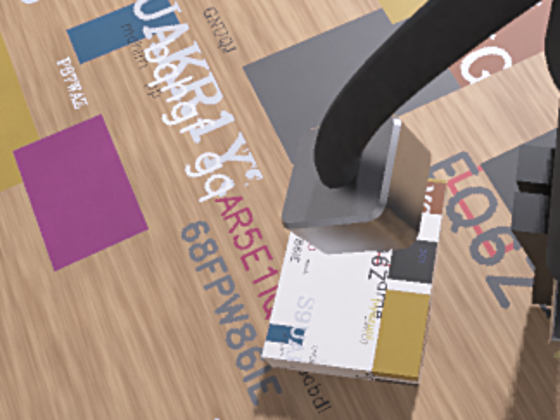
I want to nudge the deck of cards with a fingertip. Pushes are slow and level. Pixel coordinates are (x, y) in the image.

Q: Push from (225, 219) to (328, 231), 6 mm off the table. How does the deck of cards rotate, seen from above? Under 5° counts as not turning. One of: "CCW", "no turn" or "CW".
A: CW
